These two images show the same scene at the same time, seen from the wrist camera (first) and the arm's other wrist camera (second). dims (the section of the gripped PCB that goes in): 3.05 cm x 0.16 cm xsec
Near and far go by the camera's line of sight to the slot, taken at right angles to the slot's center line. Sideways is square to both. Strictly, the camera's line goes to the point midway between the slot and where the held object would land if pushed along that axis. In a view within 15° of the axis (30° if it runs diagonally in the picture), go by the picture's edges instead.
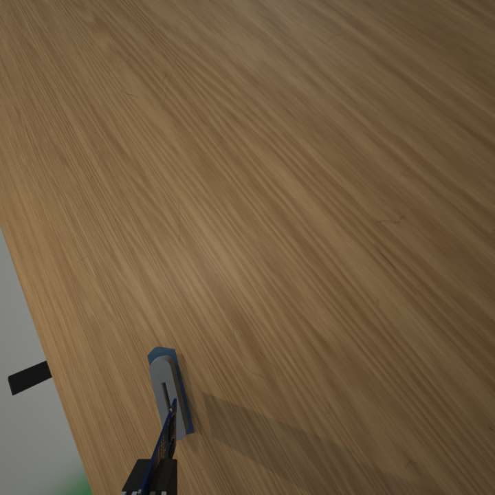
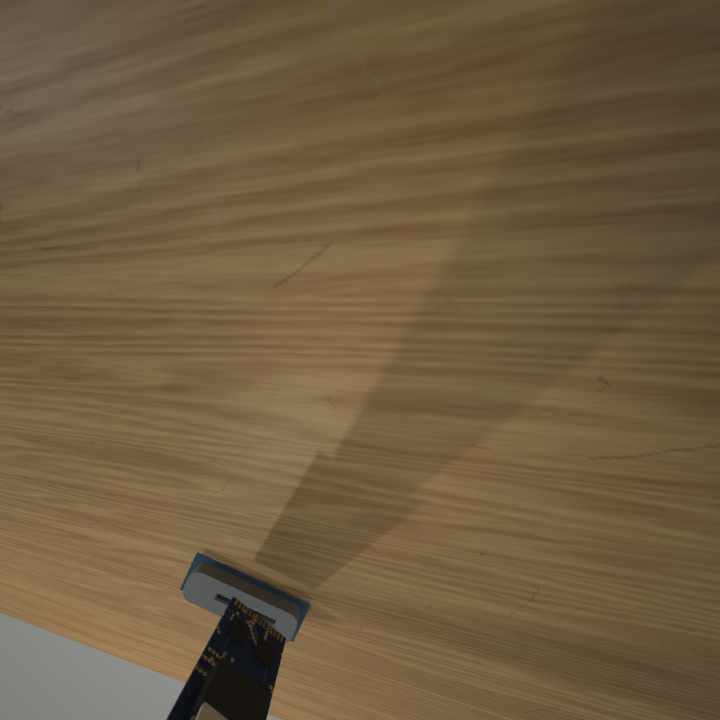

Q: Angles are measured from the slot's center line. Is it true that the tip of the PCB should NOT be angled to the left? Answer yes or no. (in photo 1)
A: yes

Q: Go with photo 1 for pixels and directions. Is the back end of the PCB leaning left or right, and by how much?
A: Right, 4°

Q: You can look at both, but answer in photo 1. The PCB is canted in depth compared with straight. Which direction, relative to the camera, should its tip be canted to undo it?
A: Toward the camera

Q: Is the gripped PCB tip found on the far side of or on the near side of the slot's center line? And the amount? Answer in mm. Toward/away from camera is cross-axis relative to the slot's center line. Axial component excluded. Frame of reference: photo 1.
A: Far side, 2 mm

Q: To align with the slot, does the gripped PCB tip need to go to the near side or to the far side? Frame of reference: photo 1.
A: Near side

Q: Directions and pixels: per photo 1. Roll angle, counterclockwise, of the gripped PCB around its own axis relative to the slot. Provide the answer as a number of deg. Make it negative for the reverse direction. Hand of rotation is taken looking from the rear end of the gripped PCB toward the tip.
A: -13

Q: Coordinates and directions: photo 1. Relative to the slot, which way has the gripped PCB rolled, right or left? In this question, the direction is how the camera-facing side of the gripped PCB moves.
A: Right
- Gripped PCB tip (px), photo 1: (175, 421)
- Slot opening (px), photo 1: (168, 404)
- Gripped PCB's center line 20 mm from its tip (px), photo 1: (166, 448)
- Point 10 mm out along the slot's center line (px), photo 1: (163, 415)
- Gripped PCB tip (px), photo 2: (258, 618)
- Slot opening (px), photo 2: (245, 609)
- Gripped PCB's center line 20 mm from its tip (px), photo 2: (244, 655)
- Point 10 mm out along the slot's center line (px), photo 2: (237, 627)
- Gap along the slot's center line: 8 mm
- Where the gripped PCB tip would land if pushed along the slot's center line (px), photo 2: (263, 605)
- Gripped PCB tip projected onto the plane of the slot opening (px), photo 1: (178, 412)
